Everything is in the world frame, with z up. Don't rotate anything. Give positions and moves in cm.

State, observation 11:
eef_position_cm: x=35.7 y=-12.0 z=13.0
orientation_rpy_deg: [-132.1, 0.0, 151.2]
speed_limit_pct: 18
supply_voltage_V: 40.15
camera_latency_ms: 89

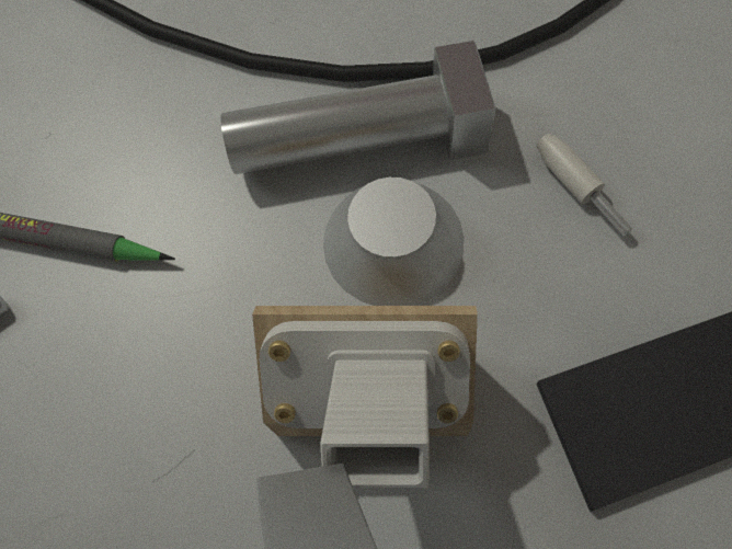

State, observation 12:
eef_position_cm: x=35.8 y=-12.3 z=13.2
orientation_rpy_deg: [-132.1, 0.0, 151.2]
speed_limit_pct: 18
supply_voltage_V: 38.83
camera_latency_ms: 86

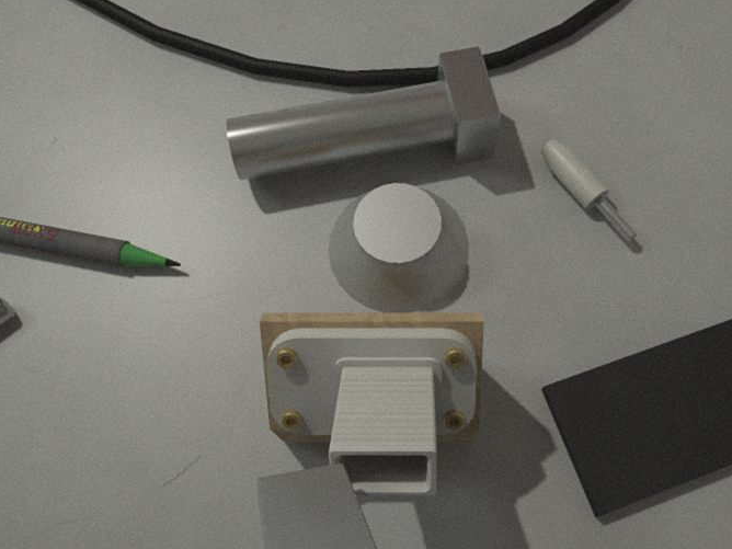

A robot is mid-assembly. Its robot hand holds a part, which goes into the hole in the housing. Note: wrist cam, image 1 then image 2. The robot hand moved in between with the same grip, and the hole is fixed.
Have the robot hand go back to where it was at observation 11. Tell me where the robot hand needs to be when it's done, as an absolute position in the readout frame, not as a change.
x=35.7 y=-12.0 z=13.0
